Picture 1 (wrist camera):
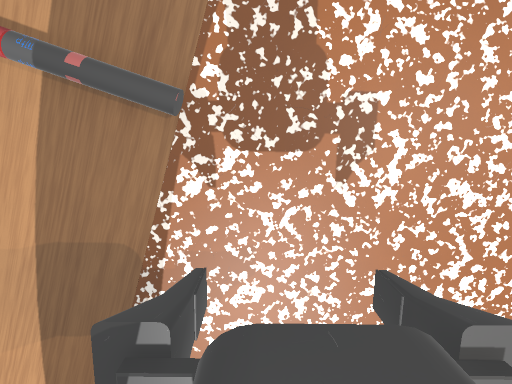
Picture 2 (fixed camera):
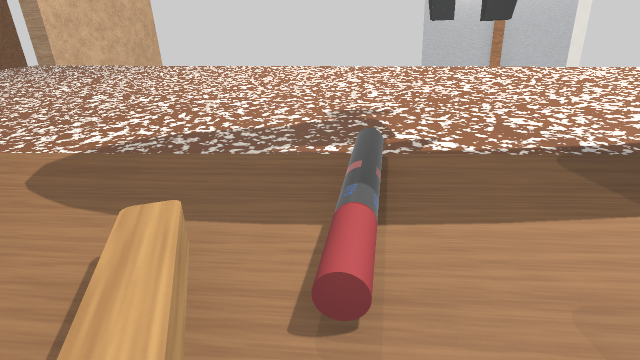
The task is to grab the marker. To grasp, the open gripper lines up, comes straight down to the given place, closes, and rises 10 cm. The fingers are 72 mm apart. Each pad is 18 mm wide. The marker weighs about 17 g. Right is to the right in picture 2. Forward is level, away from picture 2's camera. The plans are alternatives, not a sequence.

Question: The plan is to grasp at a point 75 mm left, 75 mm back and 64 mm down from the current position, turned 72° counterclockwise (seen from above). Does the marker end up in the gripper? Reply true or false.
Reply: true

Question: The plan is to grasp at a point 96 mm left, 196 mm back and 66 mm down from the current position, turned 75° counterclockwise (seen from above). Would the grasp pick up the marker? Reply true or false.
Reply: true

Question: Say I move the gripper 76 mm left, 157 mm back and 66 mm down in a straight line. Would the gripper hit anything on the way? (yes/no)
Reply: yes

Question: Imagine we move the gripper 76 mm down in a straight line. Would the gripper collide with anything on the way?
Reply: Yes.

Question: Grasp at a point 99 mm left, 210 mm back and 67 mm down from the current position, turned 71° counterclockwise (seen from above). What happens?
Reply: A finger hits the hammer on the way in.

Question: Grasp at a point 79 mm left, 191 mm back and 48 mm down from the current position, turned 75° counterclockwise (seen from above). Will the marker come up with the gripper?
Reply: No.

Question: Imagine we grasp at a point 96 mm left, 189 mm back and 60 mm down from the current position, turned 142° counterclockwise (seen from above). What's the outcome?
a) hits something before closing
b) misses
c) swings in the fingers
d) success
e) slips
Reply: a

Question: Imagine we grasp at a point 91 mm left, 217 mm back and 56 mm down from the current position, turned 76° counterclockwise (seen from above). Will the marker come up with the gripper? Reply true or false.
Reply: false

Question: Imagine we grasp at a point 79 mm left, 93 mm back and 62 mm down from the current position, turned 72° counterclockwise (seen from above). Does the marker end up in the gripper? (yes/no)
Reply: yes

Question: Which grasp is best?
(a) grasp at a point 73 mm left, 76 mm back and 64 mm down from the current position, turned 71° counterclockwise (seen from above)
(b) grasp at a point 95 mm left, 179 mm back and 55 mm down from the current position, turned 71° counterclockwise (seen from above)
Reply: (a)

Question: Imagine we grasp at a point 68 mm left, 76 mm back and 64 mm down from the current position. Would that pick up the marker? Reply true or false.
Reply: false

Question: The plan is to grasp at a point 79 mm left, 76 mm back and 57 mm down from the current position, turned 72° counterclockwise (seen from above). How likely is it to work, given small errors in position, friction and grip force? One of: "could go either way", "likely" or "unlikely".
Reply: could go either way
